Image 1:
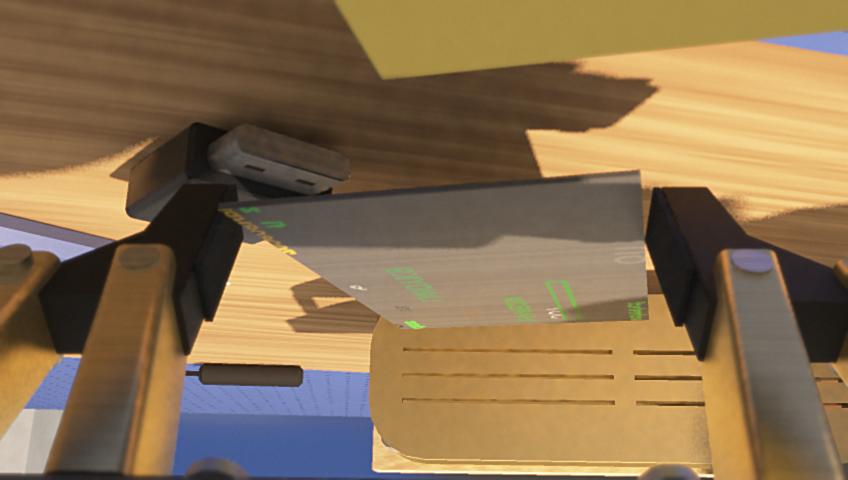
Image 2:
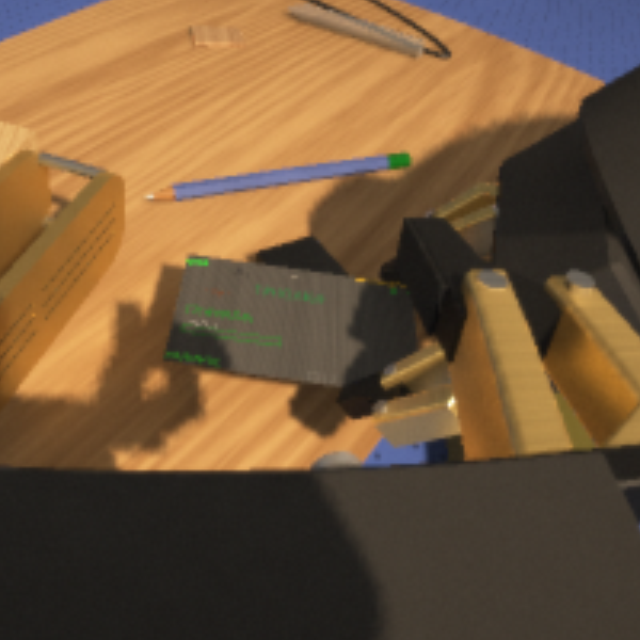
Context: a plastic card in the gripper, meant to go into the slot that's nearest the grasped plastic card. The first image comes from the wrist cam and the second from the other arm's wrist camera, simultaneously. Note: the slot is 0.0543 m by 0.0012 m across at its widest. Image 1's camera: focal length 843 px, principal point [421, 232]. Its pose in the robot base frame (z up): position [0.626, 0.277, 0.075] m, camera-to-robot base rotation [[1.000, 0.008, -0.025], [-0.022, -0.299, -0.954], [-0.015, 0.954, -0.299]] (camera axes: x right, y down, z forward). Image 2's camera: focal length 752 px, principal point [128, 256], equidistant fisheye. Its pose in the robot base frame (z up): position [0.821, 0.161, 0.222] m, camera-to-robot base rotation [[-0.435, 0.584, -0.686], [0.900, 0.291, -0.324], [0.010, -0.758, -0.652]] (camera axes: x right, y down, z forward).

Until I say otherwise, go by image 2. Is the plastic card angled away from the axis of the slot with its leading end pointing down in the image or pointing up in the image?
down
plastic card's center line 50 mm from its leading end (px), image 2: [317, 324]
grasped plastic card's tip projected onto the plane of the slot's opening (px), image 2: [82, 271]
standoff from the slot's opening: 37 mm
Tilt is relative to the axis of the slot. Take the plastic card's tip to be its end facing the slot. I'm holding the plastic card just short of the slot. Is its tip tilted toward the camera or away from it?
Toward the camera.
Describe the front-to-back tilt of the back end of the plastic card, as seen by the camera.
Leaning away from the camera
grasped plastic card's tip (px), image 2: [176, 303]
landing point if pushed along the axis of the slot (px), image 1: [507, 351]
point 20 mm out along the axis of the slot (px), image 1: [513, 337]
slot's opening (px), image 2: [82, 271]
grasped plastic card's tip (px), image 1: [520, 322]
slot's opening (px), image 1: [507, 350]
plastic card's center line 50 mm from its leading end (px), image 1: [474, 264]
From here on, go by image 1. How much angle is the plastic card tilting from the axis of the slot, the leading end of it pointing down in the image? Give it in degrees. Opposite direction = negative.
0
